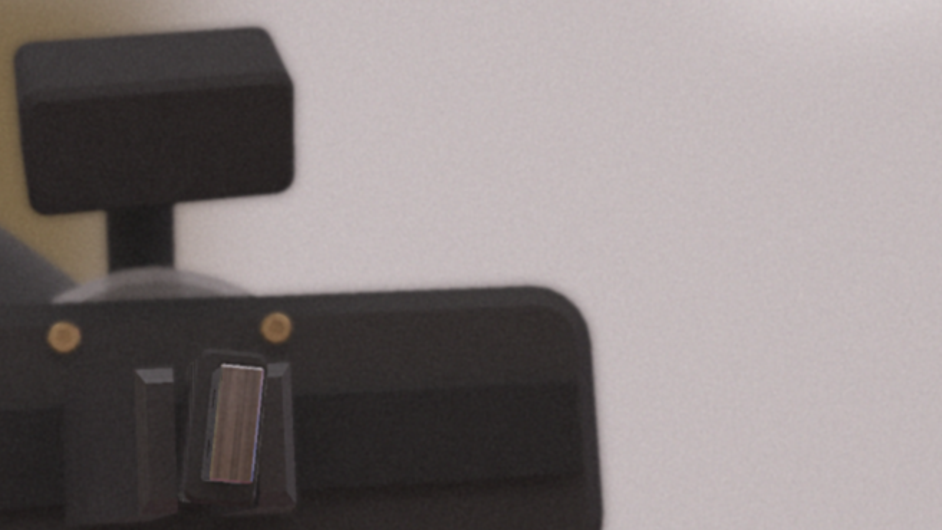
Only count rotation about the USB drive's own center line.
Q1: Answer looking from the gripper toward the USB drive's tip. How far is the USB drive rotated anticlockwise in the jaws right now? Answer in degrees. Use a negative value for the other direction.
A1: 8
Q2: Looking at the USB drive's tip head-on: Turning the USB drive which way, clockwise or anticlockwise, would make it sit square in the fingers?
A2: Anticlockwise
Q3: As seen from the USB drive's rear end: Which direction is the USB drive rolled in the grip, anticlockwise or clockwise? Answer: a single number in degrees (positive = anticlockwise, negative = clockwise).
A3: 8
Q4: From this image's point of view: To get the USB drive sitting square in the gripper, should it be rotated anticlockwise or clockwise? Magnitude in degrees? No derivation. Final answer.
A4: Anticlockwise, 8°
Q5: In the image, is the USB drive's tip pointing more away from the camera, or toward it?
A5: Toward
